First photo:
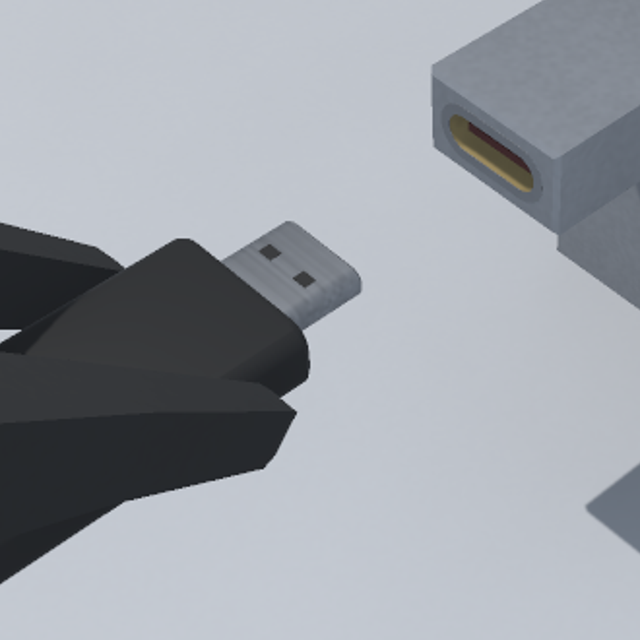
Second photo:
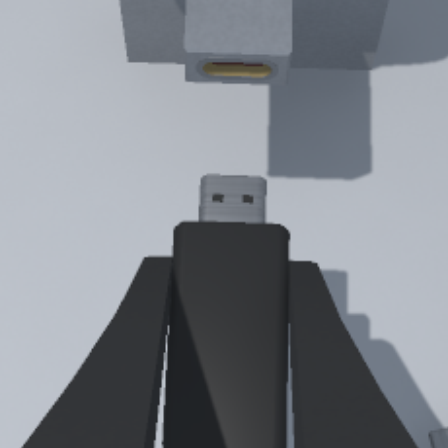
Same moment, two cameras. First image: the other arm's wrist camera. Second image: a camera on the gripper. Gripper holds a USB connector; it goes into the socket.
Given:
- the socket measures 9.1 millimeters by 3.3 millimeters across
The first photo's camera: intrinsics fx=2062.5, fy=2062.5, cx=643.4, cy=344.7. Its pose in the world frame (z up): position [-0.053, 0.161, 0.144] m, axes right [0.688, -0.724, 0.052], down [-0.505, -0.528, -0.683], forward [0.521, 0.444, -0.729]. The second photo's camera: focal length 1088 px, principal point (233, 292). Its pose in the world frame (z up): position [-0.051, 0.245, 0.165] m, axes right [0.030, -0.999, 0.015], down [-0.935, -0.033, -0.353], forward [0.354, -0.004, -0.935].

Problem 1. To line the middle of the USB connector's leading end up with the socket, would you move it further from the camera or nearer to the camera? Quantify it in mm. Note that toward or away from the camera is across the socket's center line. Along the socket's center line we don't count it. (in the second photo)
further, 0.2 mm

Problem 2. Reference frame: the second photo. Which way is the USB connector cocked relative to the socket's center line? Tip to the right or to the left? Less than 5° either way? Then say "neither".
neither

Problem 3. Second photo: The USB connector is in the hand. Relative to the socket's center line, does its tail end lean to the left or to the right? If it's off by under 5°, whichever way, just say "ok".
ok

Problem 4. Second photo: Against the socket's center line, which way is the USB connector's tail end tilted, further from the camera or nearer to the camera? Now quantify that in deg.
0°
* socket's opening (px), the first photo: (491, 152)
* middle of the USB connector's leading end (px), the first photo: (325, 255)
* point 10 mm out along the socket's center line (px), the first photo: (389, 216)
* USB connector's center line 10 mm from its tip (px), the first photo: (211, 326)
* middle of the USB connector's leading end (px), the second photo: (233, 178)
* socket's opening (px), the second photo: (237, 69)
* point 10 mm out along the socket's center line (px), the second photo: (234, 136)
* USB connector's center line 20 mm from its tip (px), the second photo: (228, 330)
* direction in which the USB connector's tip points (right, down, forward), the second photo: [0.03, -0.94, 0.35]
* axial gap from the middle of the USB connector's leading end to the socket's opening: 16.0 mm
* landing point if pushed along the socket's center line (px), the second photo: (237, 68)
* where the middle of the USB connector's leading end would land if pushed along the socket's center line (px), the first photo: (491, 151)
